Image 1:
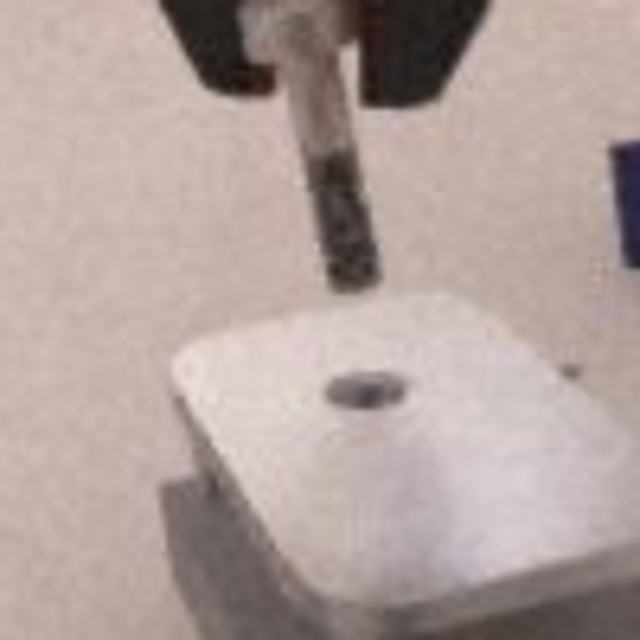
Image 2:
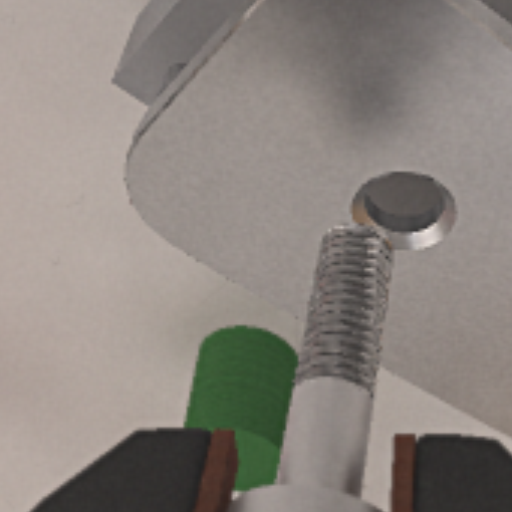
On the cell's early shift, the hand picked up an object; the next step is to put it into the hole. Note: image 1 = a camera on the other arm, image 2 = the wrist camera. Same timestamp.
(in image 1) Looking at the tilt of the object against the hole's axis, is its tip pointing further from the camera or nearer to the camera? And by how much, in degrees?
2 deg further
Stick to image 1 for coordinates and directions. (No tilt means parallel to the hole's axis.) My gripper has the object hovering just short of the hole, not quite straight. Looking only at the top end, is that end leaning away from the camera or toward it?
Toward the camera.
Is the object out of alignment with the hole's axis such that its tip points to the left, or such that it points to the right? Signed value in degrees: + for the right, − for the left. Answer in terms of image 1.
+6
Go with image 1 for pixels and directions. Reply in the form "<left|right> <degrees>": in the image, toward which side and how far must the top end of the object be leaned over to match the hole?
right 6
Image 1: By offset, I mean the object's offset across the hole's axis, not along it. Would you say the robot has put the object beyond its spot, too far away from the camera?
Yes
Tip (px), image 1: (355, 284)
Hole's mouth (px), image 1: (368, 389)
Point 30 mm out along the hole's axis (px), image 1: (349, 177)
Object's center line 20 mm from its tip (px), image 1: (327, 145)
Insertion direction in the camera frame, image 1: [0.08, 0.89, 0.46]
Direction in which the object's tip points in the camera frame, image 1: [0.18, 0.85, 0.49]
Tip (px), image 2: (357, 246)
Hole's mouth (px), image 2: (404, 212)
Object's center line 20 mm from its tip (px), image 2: (332, 401)
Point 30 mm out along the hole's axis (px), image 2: (394, 412)
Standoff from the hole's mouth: 12.5 mm
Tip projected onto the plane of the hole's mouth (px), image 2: (364, 171)
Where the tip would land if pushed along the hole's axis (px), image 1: (363, 367)
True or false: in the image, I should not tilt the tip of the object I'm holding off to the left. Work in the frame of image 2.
False
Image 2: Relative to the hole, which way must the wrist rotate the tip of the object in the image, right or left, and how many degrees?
Left, 3 degrees
